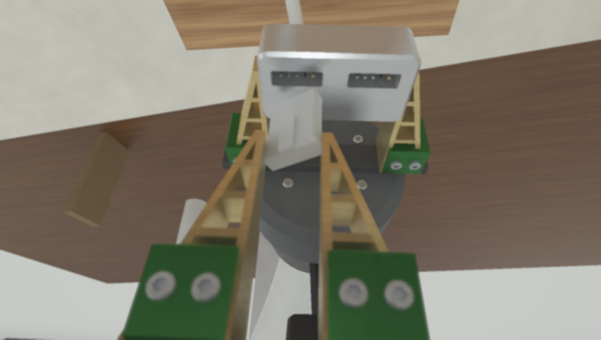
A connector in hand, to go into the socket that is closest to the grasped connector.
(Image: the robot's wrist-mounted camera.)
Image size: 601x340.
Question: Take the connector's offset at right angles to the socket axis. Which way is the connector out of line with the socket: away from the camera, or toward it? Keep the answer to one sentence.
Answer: It is out of line away from the camera.

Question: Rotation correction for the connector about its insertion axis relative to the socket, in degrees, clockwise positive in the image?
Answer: +31.3

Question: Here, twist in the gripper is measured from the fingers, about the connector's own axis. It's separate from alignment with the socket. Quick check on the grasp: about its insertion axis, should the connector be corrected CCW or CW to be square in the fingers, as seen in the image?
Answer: CW
